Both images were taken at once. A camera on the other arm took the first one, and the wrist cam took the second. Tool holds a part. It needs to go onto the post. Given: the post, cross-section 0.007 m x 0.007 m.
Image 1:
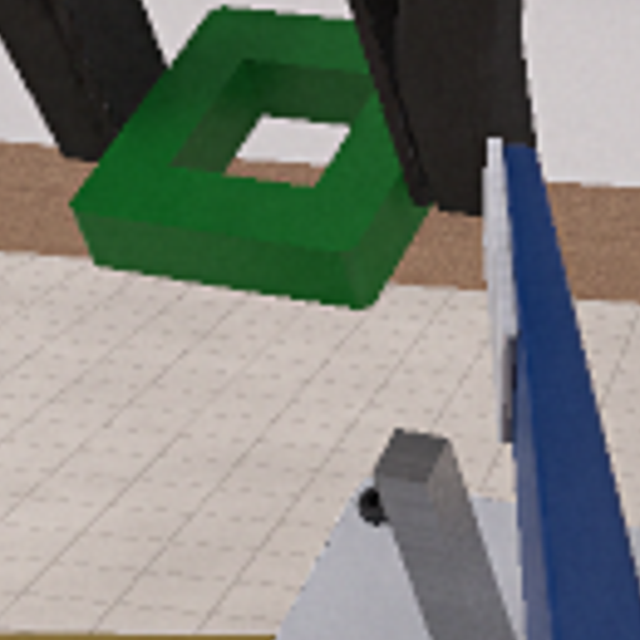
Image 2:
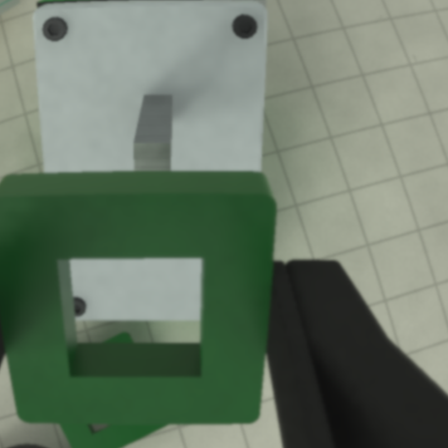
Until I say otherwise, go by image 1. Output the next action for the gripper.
It's lined up and straight, so slide it straight on.
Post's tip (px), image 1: (410, 455)
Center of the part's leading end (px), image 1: (296, 178)
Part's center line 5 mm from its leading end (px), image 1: (284, 142)
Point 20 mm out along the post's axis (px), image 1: (368, 333)
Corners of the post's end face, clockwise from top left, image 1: (395, 427), (449, 438), (425, 484), (370, 473)
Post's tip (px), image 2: (152, 160)
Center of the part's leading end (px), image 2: (136, 288)
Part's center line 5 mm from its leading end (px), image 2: (134, 308)
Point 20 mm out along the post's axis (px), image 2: (147, 200)
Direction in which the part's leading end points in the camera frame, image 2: [0.00, -0.54, 0.84]
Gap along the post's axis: 45.2 mm
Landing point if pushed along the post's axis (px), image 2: (149, 171)
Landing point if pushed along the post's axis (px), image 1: (399, 469)
